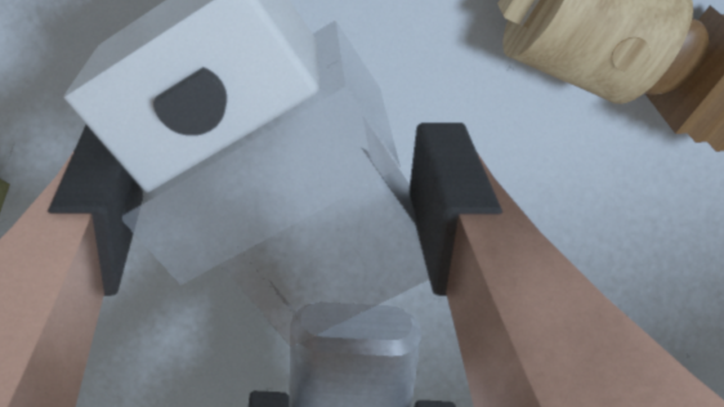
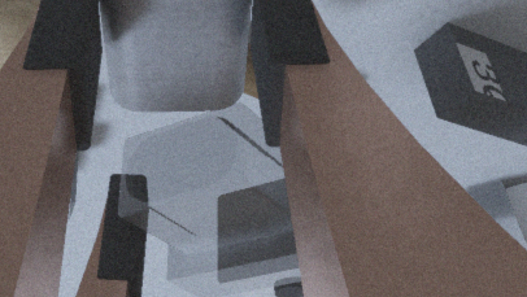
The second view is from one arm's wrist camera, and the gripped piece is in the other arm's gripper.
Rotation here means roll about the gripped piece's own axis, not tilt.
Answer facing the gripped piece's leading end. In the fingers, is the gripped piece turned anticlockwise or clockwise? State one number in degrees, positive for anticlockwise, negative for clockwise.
1.5
